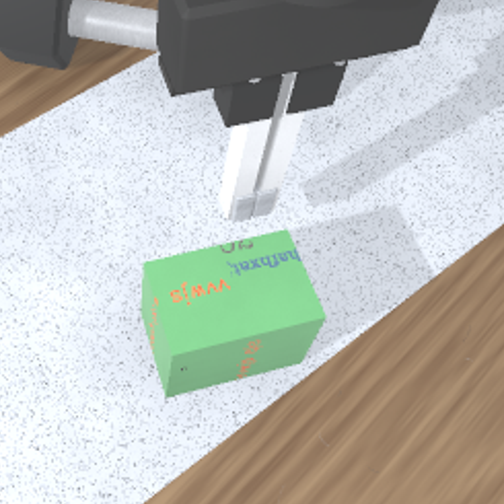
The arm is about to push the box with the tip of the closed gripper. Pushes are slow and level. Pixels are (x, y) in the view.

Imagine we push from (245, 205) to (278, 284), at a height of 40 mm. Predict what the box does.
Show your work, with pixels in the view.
In the view, it goes mostly down.
The center of mass is at (225, 314). Projected to the push's height, it's at (228, 304).
The push's line passes right of the center of mass.
Pushing down, right of the center of mass, turns it clockwise.
Answer: It slides, and turns clockwise by about 30° (seen from above).
